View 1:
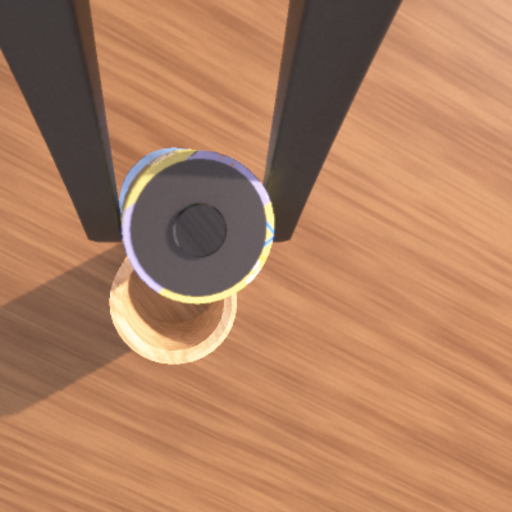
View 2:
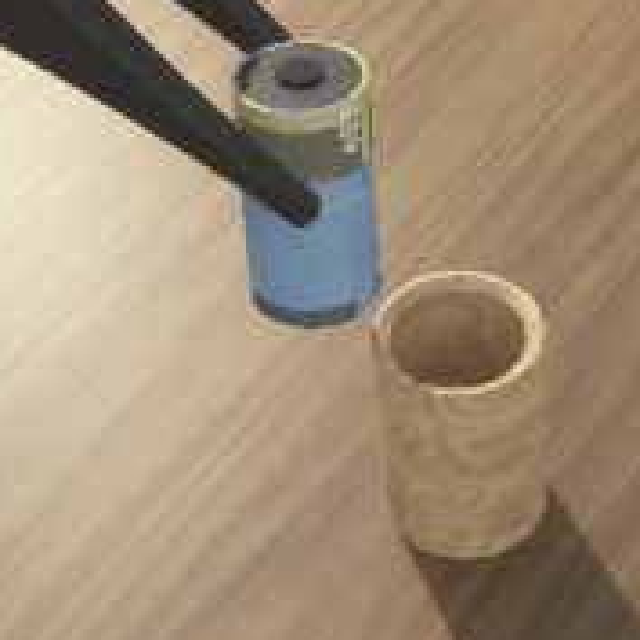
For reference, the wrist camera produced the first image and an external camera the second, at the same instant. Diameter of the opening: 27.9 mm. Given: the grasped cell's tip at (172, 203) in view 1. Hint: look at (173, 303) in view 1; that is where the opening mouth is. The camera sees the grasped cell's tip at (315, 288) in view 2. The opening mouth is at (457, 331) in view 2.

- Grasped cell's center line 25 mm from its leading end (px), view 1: (183, 214)
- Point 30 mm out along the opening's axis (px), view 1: (169, 335)
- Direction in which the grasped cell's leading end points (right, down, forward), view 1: [-0.11, -0.27, 0.96]
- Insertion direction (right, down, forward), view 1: [0.00, -0.26, 0.96]
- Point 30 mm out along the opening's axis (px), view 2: (451, 220)
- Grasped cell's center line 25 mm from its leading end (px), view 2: (308, 185)
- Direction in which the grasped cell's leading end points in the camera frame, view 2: [0.06, 0.83, 0.55]
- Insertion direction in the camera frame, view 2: [0.09, 0.76, 0.64]
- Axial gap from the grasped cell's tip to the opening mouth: 10 mm
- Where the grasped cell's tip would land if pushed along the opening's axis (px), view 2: (319, 324)
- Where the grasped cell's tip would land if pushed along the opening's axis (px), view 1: (173, 199)
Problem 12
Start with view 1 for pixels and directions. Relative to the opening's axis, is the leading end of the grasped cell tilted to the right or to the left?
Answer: Left
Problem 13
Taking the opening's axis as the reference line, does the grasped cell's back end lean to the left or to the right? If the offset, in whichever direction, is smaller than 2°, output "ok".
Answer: Right
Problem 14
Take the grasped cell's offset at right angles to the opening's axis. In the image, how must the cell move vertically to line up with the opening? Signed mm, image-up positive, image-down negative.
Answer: -28 mm
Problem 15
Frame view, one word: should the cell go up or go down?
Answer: down
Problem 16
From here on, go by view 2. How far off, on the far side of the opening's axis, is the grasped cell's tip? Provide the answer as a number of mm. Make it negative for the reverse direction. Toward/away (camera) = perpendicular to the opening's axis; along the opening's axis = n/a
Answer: +5
